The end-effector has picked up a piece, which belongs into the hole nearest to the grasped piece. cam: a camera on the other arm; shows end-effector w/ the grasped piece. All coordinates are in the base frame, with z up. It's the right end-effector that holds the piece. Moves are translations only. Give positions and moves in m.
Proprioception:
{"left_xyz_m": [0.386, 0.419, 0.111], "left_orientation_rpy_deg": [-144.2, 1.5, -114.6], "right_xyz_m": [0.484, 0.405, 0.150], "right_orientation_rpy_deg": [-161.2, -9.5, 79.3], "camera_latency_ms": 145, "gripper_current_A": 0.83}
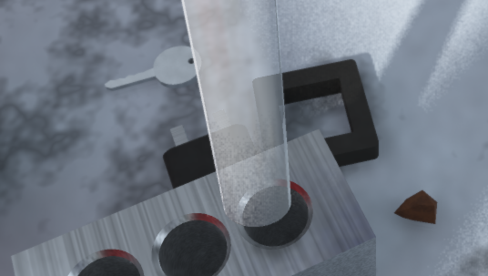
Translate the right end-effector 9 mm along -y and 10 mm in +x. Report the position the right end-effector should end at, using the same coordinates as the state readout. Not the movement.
[0.494, 0.396, 0.150]

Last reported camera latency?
145 ms
